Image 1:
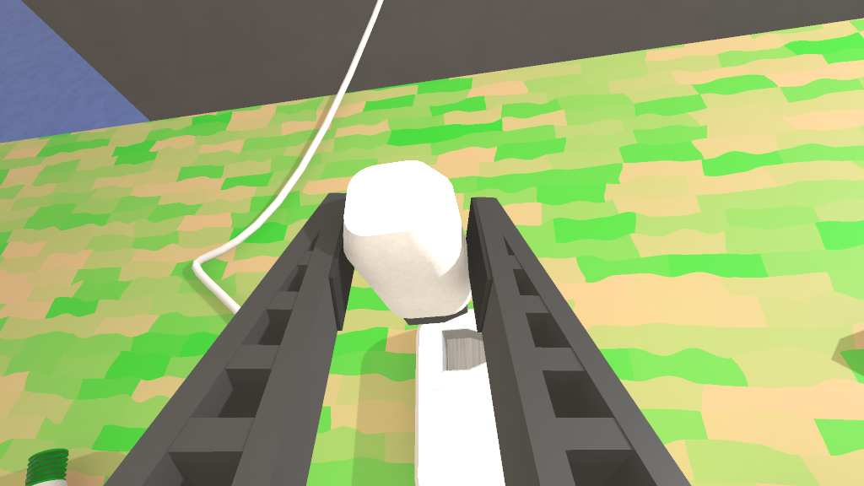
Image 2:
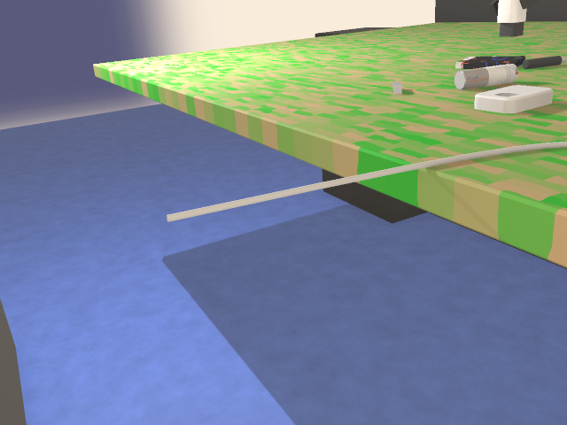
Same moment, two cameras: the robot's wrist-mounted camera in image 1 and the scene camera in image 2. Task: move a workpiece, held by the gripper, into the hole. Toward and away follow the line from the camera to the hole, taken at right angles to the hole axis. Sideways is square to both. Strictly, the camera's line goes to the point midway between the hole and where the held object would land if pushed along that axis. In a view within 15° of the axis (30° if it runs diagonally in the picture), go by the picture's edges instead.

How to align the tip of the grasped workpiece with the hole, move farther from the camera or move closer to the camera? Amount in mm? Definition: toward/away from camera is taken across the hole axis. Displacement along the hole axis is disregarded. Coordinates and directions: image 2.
0.1 mm closer
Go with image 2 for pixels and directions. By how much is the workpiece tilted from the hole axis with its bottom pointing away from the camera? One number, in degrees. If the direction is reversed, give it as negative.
0
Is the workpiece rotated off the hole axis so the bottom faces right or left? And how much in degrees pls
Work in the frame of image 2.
0°
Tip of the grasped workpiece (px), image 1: (437, 296)
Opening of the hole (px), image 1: (463, 348)
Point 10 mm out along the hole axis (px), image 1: (459, 341)
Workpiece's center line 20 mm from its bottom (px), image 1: (420, 261)
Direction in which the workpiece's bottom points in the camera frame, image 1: [0.20, 0.50, 0.85]
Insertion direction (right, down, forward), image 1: [0.20, 0.50, 0.84]
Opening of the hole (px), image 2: (505, 94)
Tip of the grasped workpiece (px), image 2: (510, 36)
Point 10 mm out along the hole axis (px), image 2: (506, 83)
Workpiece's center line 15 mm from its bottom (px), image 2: (511, 17)
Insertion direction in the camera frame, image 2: [0.08, 0.93, 0.37]
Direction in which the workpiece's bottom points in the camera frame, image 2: [0.08, 0.93, 0.37]
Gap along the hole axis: 50.7 mm
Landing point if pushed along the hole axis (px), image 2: (505, 94)
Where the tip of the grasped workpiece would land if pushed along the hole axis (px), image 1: (463, 349)
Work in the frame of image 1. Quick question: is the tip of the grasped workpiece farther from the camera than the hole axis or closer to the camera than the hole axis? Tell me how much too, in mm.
0.1 mm closer
